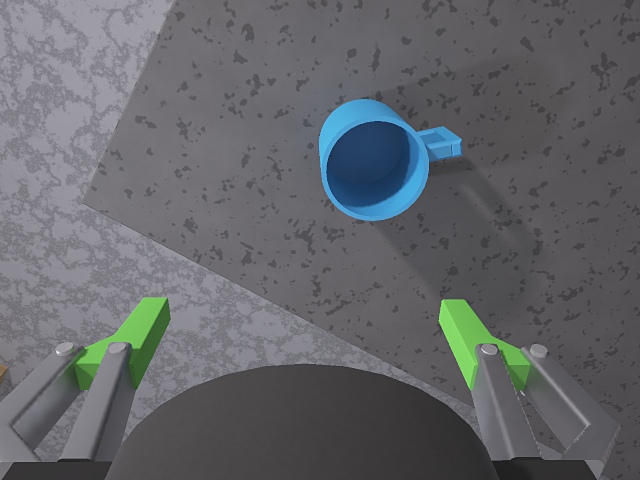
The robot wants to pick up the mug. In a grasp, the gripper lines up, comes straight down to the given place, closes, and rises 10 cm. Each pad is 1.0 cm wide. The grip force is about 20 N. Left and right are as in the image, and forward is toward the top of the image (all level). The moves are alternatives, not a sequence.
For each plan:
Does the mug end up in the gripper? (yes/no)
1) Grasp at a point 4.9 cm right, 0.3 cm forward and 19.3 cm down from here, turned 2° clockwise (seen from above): yes
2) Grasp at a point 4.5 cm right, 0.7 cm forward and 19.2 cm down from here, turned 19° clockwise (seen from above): yes
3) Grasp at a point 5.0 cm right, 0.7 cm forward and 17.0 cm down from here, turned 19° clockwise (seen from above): yes
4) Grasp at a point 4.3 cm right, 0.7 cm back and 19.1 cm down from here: yes
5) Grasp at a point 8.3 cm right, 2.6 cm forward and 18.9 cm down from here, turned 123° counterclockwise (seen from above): yes
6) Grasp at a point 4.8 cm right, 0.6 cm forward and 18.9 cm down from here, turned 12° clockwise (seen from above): yes
